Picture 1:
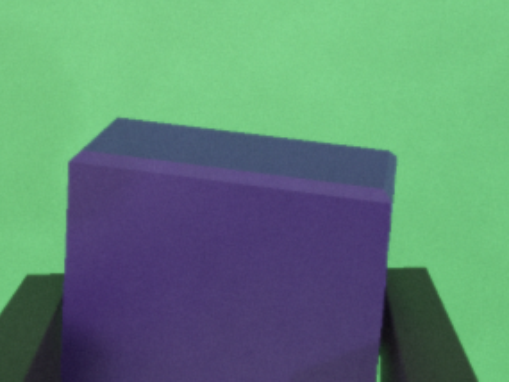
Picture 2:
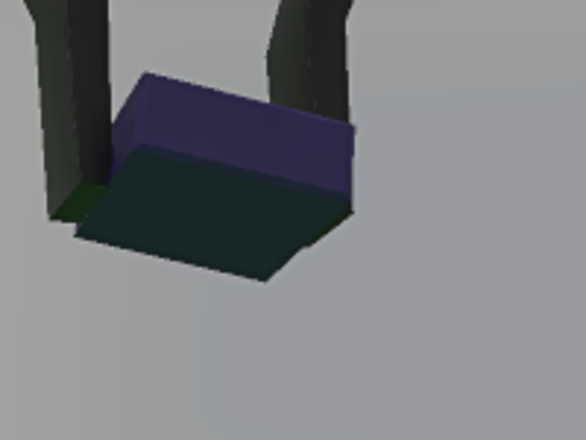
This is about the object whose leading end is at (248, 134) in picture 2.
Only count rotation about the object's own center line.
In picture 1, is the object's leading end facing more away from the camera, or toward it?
toward

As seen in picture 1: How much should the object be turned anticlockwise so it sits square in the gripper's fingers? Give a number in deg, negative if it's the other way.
10
